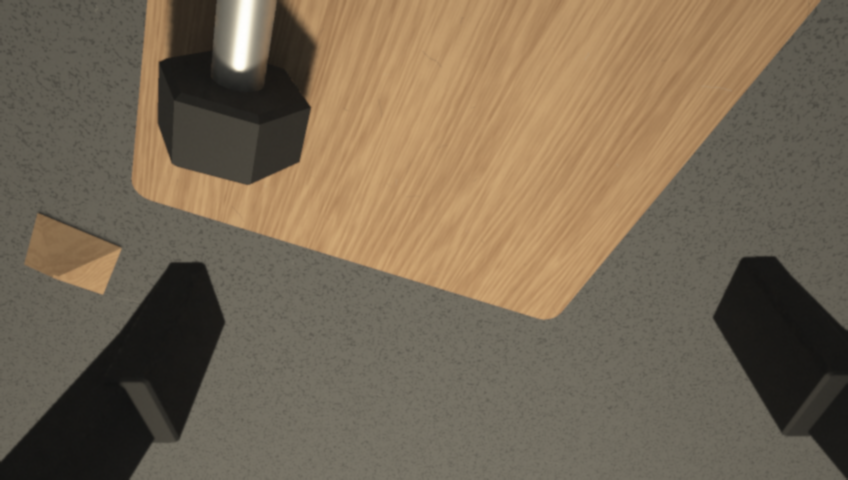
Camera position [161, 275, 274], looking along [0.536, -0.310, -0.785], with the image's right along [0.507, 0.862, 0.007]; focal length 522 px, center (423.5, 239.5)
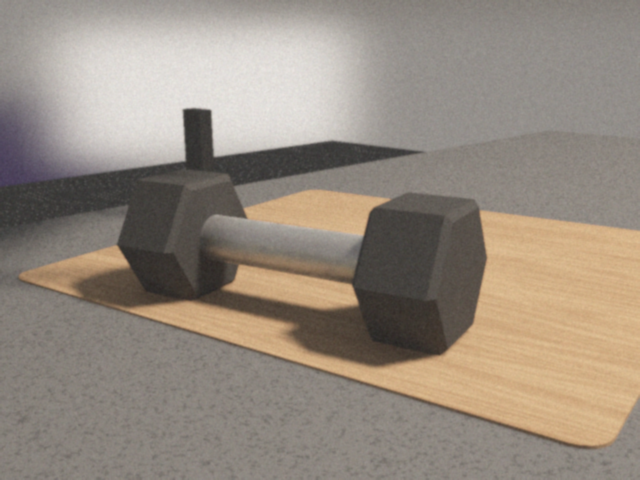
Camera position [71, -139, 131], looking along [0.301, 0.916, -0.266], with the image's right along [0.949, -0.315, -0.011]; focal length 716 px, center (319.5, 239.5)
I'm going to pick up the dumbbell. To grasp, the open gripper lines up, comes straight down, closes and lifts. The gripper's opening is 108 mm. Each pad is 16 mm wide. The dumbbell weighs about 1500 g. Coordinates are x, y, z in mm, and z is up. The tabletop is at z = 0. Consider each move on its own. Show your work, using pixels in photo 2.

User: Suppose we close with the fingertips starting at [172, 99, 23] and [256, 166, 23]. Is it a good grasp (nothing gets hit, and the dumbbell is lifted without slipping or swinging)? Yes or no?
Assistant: Open fingertips: [375, 329] and [478, 259]
Their height above the table: 23 mm
Way in: clear.
The fingers overlap it by 39 mm from their tips.
Width at the pads: 72 mm
Once gripped, the pads press on it head-on.
Weight: about 1500 g
Center of mass: [293, 249], 75 mm horizontally from the middle of where it's gripped
That's more twist than the pads can resist.
Answer: No

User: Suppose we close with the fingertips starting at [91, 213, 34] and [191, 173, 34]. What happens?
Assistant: Open fingertips: [135, 247] and [353, 248]
Their height above the table: 34 mm
Way in: a finger hits the dumbbell at [355, 235].
Answer: A finger hits the dumbbell on the way in.

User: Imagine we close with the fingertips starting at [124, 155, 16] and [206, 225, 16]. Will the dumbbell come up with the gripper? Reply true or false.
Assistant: Open fingertips: [225, 312] and [345, 251]
Their height above the table: 16 mm
Way in: clear.
The fingers overlap it by 27 mm from their tips.
Width at the pads: 23 mm
Once gripped, the pads press on it head-on.
Weight: about 1500 g
Center of mass: [293, 249], 1 mm horizontally from the middle of where it's gripped
The pads can hold that.
Answer: true
